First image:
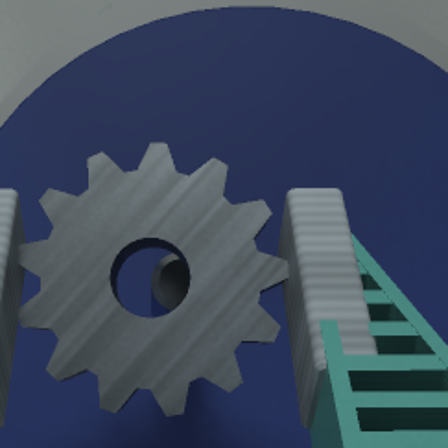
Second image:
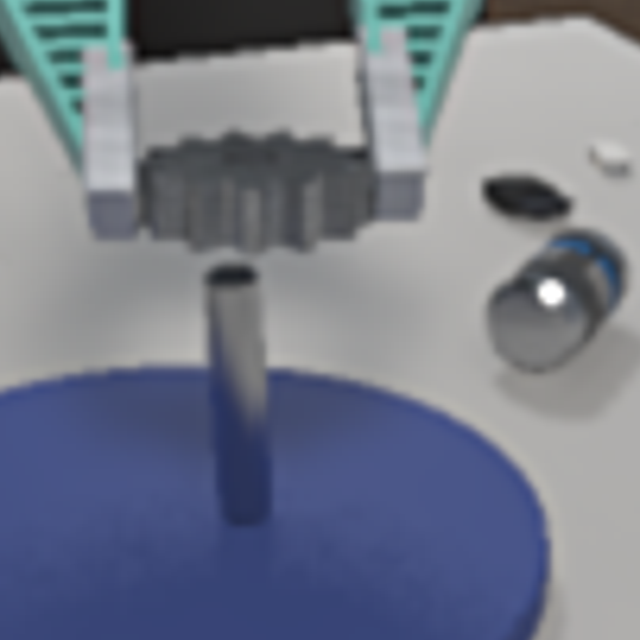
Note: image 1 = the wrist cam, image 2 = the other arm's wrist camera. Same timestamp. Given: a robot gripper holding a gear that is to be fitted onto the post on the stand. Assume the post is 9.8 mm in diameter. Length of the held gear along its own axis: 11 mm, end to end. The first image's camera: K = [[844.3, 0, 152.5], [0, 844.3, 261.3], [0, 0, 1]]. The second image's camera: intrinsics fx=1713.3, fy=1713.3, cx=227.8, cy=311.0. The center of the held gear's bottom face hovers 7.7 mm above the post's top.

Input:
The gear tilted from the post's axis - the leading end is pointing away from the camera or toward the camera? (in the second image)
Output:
toward
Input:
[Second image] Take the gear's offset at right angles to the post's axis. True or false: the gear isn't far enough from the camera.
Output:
False
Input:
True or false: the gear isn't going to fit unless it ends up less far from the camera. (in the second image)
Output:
True
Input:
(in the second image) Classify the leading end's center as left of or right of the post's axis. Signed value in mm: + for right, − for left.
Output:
+4
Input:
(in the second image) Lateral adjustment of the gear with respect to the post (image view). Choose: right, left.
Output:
Left
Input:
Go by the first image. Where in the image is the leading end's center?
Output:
x=153, y=284
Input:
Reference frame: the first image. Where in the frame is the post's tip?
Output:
x=181, y=280
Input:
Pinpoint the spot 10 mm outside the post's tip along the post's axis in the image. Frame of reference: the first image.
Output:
x=183, y=271
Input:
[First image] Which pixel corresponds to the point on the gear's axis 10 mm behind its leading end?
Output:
x=150, y=278
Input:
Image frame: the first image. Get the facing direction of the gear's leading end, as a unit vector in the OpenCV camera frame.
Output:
[0.05, 0.11, 0.99]
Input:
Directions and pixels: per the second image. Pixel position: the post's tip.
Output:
x=230, y=269
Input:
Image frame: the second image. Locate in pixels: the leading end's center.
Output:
x=255, y=221
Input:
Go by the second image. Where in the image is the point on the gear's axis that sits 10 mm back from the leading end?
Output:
x=254, y=162
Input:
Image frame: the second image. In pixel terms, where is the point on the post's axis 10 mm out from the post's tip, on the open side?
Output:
x=227, y=212
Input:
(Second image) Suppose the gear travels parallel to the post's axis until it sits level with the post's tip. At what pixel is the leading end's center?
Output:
x=257, y=264
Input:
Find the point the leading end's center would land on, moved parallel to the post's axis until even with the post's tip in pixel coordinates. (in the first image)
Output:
x=153, y=290
